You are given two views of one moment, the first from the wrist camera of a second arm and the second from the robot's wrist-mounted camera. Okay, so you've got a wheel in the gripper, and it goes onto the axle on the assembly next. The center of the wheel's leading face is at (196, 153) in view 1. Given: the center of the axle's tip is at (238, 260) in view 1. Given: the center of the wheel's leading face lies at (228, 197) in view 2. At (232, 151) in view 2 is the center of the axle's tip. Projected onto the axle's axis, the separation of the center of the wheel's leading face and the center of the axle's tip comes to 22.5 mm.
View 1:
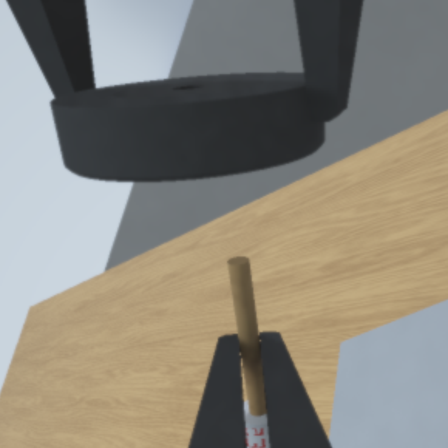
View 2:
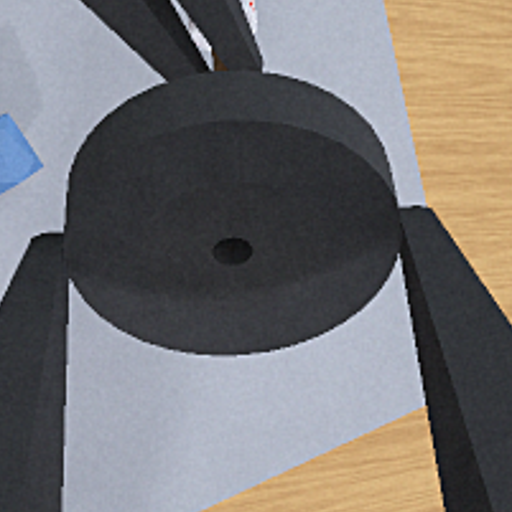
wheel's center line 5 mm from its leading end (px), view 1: (192, 120)
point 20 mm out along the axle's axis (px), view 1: (223, 152)
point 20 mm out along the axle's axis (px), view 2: (239, 240)
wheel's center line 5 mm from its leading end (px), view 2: (230, 224)
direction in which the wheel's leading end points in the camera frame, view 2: [-0.03, -0.76, 0.65]
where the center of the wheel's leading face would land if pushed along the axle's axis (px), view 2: (221, 97)
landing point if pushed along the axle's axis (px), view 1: (217, 282)

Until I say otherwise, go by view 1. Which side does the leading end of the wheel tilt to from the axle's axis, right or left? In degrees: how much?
2° left

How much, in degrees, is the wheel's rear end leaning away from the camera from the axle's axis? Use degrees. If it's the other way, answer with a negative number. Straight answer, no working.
3

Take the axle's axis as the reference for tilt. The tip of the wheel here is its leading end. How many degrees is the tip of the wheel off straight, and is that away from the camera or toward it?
3°, toward the camera

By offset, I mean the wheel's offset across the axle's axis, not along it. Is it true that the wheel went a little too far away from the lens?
No

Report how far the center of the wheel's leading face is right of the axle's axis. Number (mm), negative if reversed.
-4.5

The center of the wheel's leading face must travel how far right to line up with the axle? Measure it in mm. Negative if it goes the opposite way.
4.5

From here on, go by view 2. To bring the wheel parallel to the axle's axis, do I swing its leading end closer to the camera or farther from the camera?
farther

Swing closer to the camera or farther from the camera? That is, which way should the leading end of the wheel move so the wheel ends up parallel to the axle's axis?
farther
